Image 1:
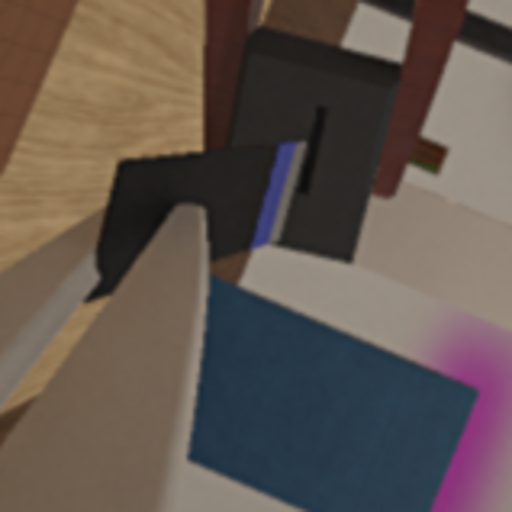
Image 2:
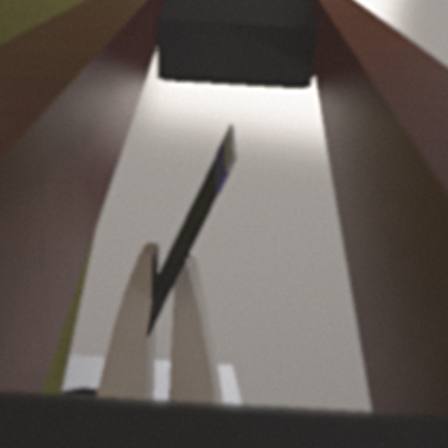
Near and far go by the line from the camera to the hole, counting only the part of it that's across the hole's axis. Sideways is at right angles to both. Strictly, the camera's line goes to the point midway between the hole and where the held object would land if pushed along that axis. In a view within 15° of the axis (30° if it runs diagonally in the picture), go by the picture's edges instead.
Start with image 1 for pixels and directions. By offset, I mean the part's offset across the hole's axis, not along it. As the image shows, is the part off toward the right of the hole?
No
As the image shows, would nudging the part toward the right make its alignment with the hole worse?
No
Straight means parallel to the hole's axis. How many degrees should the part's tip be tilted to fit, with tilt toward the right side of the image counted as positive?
-23°
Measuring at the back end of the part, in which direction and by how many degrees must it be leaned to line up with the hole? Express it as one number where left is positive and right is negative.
-23°
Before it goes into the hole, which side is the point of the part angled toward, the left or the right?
It's angled toward the right.
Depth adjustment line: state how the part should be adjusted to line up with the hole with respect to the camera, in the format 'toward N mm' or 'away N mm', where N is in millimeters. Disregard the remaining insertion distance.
away 2 mm
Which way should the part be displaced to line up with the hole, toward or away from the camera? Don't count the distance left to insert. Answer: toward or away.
away
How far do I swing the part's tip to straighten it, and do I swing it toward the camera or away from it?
8°, toward the camera
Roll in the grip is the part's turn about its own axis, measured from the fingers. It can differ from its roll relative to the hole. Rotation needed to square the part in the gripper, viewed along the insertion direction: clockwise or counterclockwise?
Counterclockwise
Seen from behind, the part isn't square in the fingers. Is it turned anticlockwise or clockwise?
clockwise
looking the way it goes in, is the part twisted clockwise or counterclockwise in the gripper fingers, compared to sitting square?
clockwise
